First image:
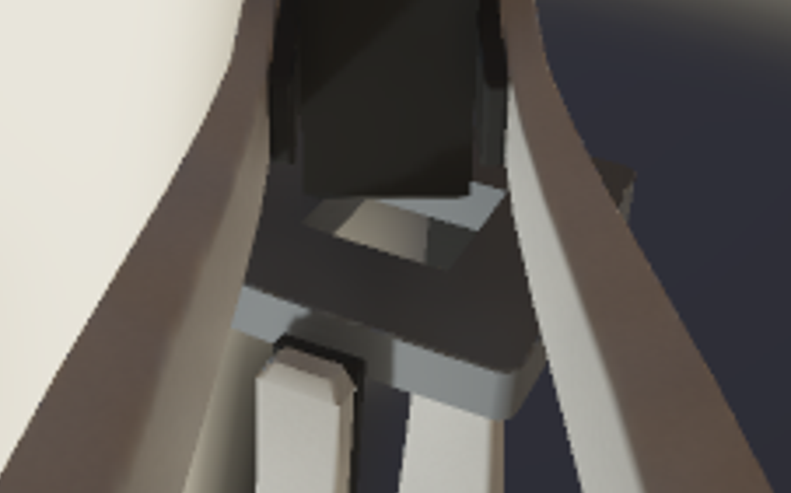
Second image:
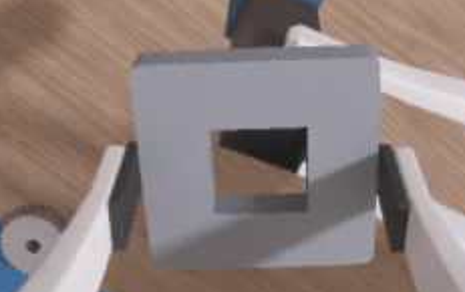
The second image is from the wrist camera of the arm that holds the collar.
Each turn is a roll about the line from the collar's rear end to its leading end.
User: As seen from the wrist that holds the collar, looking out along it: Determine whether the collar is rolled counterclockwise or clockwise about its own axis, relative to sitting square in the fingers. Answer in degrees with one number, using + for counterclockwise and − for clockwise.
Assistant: +2
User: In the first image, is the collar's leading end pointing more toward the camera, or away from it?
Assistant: toward
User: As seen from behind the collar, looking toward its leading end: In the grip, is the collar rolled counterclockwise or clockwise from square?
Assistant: counterclockwise
